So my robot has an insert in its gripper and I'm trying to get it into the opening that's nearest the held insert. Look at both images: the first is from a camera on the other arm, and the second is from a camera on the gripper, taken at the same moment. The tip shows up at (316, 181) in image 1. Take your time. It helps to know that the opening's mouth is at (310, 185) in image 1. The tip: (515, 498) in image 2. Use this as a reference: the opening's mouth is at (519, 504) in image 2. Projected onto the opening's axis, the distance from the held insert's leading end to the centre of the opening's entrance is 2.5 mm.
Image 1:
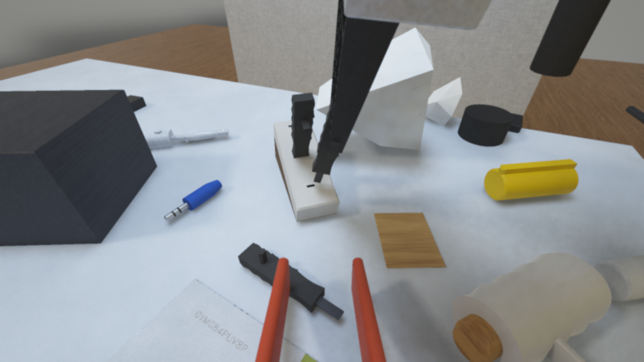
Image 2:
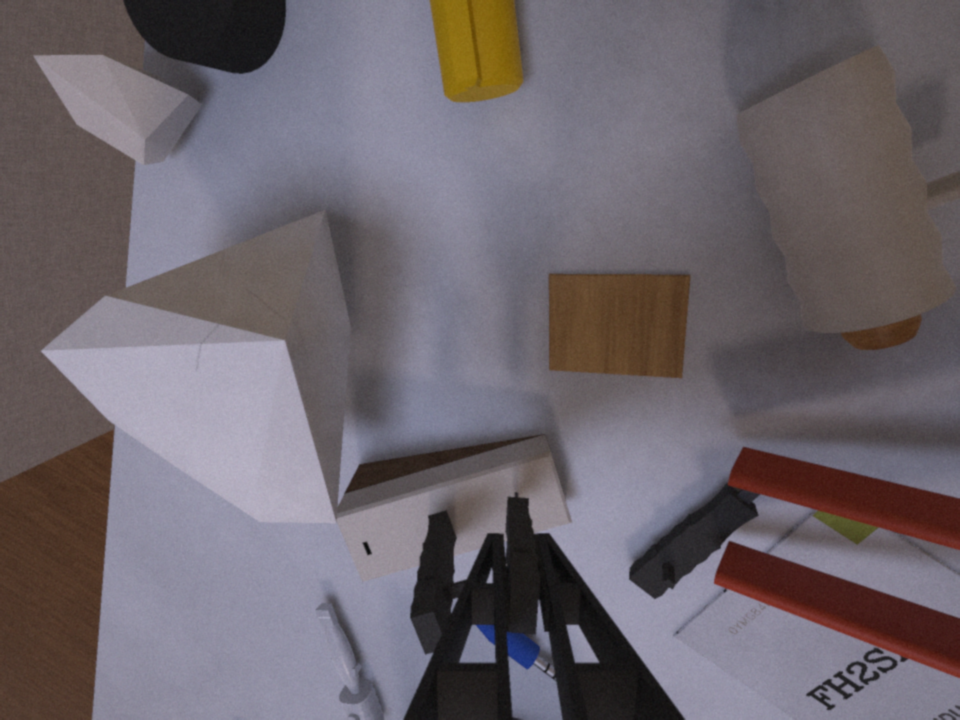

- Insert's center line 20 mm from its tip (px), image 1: (325, 158)
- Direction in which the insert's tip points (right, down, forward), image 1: [-0.21, 0.59, 0.78]
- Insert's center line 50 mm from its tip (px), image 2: (523, 598)
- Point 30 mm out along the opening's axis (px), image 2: (529, 569)
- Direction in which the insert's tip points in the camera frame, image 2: [0.04, -0.12, 0.99]
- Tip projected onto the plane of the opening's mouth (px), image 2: (515, 494)
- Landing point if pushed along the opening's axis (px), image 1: (316, 184)

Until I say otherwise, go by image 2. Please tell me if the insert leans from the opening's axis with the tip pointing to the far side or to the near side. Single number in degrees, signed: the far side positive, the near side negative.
7.4

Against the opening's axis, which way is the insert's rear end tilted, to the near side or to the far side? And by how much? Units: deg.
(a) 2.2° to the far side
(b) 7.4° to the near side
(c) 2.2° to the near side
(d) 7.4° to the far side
b

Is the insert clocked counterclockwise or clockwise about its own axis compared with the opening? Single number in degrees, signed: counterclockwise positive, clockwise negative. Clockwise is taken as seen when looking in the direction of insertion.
-20.8

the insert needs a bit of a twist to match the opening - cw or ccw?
ccw

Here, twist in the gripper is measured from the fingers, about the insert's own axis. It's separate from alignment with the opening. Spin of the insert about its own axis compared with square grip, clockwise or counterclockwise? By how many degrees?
Clockwise, 3.2°

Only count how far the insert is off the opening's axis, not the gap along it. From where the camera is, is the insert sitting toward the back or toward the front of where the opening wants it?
front

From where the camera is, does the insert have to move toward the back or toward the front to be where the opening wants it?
back
